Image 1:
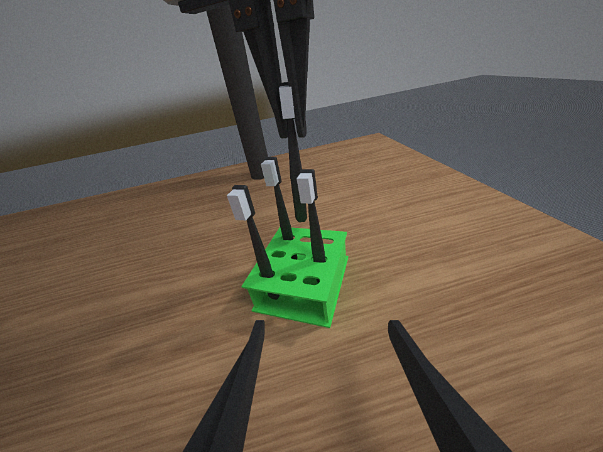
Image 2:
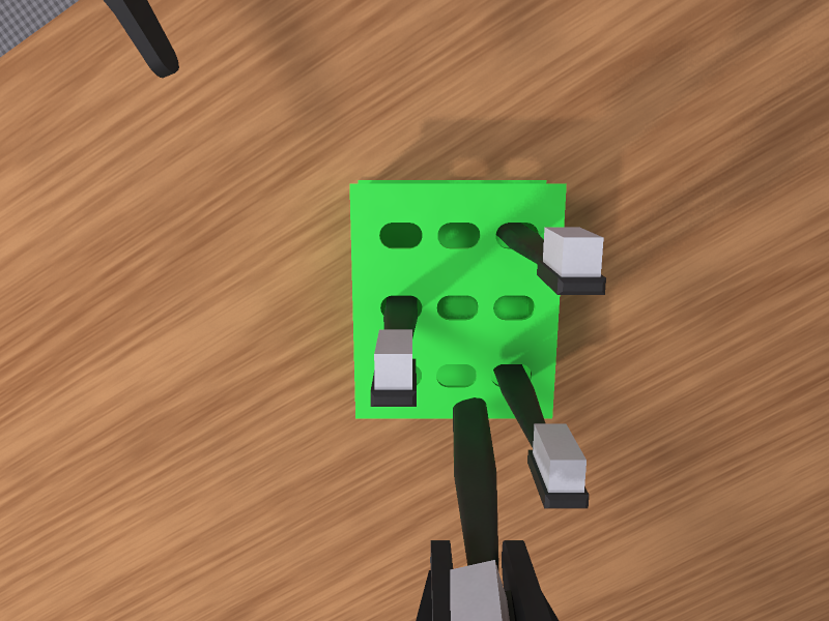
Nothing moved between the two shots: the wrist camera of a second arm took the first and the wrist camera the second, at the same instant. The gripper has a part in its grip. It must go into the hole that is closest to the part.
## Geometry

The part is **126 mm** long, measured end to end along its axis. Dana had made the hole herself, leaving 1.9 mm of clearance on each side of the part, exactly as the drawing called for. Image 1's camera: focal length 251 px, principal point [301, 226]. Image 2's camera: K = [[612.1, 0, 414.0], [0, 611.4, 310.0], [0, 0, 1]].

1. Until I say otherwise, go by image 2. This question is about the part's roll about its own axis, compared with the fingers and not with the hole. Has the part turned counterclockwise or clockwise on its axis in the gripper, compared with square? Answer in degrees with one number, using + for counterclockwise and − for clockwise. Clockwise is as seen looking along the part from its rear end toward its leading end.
17
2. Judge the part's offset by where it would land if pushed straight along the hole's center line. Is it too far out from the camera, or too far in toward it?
Too far out from the camera, 3.4 mm.
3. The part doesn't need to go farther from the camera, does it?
No, it doesn't.
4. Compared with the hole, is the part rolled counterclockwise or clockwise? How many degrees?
Counterclockwise, 17°
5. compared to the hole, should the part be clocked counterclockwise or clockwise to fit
clockwise
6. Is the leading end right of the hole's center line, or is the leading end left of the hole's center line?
Right
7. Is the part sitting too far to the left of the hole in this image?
No
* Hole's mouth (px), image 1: [306, 239]
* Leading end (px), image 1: [301, 221]
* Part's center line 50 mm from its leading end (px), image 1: [296, 176]
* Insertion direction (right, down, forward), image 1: [0.14, 0.81, 0.57]
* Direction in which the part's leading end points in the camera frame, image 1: [0.09, 0.81, 0.58]
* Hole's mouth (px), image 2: [456, 375]
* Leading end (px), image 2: [469, 403]
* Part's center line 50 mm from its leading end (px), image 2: [475, 474]
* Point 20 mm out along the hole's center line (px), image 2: [460, 395]
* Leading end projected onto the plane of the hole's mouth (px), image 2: [464, 382]
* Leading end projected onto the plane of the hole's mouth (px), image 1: [304, 237]
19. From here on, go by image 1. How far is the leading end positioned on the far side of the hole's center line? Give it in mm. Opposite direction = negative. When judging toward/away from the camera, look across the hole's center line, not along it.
3.9
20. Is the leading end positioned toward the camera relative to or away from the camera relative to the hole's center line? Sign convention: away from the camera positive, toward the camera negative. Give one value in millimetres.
3.9
